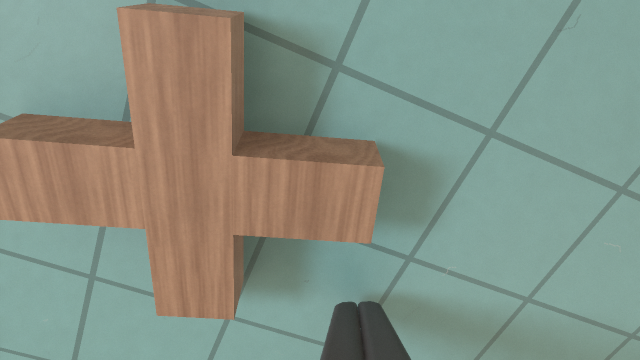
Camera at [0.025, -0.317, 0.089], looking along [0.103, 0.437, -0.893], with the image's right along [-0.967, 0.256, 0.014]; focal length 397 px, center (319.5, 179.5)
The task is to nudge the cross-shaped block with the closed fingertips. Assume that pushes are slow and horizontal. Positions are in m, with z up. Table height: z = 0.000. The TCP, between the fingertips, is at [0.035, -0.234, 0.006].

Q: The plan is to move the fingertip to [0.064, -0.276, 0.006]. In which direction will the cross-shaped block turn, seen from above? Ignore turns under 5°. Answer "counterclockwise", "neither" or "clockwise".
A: clockwise
